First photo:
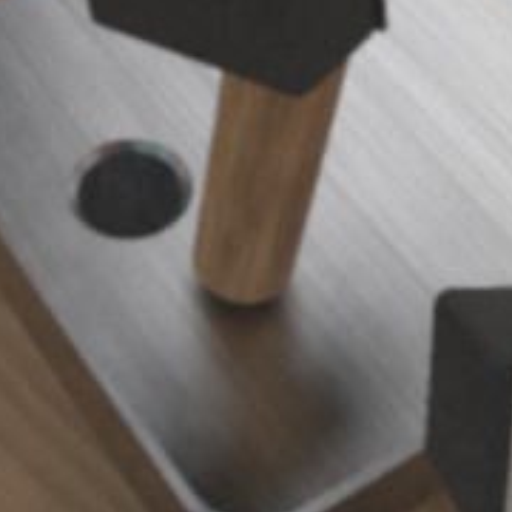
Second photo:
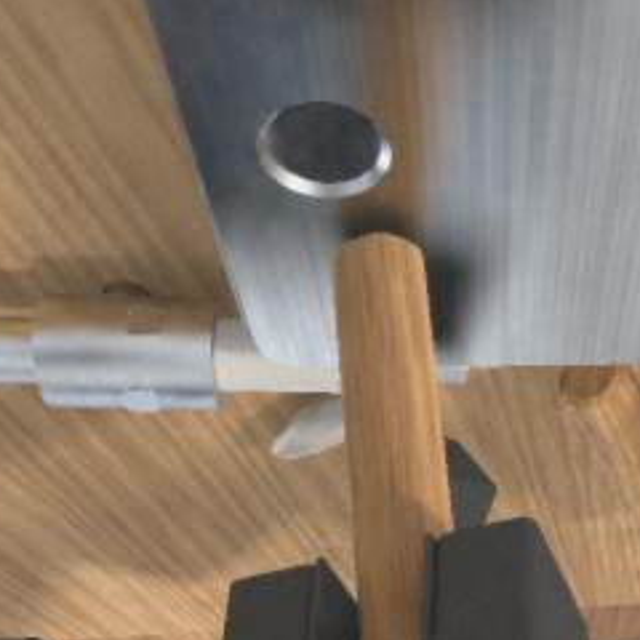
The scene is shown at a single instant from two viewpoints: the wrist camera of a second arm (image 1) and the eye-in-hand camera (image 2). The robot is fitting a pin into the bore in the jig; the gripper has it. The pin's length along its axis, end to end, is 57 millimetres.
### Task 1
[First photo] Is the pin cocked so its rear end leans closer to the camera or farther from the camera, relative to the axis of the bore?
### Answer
Farther
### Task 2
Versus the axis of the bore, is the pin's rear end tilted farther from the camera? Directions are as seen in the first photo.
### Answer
Yes
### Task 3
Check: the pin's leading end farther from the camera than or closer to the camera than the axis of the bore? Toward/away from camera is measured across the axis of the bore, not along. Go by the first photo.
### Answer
Closer
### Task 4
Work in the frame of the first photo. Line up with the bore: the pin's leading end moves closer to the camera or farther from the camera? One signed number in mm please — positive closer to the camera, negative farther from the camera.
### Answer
-10.7
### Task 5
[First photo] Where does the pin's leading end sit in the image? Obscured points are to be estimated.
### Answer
[242, 266]
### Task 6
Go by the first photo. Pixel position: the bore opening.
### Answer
[129, 188]
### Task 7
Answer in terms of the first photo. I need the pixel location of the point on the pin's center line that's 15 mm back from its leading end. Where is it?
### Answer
[263, 168]
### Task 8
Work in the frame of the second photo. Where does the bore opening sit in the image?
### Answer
[323, 151]
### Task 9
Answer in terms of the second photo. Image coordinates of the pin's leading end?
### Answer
[376, 256]
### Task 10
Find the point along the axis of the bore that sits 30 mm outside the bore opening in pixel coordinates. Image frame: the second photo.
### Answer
[308, 421]
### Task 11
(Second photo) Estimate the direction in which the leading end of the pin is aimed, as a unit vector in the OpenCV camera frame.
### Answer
[-0.09, -0.94, 0.33]
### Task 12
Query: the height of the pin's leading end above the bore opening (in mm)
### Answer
1.1
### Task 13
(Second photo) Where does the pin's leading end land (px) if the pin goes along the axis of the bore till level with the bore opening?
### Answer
[376, 248]
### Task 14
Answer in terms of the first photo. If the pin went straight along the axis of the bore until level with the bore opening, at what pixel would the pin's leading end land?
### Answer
[241, 272]
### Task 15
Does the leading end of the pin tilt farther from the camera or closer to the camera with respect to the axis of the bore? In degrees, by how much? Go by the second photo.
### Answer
1° closer
